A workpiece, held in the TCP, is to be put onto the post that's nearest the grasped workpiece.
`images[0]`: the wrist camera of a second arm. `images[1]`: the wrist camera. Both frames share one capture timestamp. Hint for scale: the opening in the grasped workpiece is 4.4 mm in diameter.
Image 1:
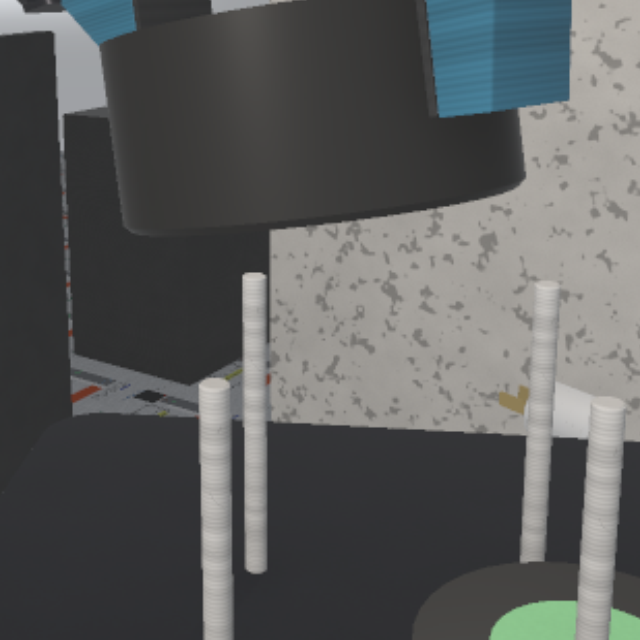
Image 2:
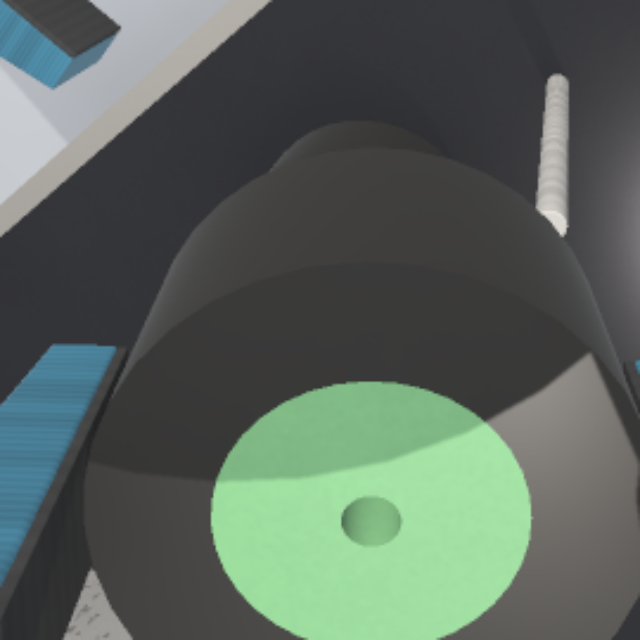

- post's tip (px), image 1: (214, 382)
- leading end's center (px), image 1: (320, 206)
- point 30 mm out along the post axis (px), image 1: (210, 140)
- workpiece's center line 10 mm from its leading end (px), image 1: (308, 113)
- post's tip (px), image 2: (550, 226)
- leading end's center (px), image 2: (376, 351)
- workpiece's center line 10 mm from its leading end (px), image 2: (374, 426)
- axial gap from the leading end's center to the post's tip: 24.5 mm
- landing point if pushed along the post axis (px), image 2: (419, 228)
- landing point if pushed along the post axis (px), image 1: (318, 419)
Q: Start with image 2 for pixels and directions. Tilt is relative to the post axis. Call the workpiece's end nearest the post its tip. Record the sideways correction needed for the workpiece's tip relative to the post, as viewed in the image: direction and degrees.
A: Right, 11°
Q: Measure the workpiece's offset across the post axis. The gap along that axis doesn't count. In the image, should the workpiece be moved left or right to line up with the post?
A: Right
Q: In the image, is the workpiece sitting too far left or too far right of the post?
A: Left
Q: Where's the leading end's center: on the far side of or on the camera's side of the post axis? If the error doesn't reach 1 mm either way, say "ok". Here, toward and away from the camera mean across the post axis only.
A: far side
